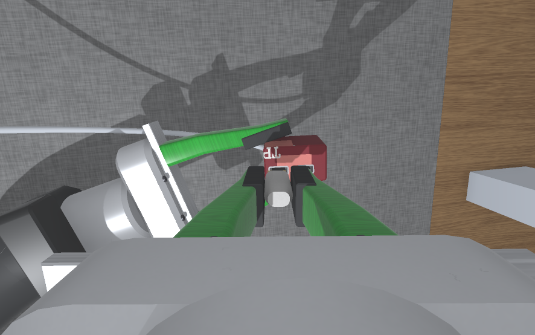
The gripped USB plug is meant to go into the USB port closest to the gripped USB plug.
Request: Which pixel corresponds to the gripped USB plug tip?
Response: (276, 173)
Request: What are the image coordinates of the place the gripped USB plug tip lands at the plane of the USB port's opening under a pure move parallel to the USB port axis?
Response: (276, 168)
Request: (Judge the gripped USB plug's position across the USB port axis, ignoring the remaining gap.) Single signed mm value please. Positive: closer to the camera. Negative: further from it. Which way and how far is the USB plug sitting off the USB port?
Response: 2
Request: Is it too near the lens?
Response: Yes
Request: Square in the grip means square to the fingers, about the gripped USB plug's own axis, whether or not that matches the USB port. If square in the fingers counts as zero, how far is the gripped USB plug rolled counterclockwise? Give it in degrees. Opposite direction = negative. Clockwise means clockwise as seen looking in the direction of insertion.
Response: 0
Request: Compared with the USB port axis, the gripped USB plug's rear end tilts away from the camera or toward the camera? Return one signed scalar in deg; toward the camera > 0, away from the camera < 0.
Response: 2
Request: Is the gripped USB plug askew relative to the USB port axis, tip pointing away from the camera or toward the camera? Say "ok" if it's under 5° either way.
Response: ok
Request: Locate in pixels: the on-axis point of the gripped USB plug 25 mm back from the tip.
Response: (277, 184)
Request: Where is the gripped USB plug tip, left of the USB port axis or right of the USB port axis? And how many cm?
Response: left, 0.1 cm
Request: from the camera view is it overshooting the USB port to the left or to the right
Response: to the left
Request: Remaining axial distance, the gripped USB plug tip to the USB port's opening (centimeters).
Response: Can't tell exactly from this far: probably 0.9 to 3.2 cm. A closer look would settle it.
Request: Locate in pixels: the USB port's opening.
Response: (278, 170)
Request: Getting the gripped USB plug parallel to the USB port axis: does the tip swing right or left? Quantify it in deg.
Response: 0°
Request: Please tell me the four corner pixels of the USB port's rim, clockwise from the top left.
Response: (269, 167), (287, 167), (287, 173), (270, 174)
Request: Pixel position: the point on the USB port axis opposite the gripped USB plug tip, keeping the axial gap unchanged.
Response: (279, 176)
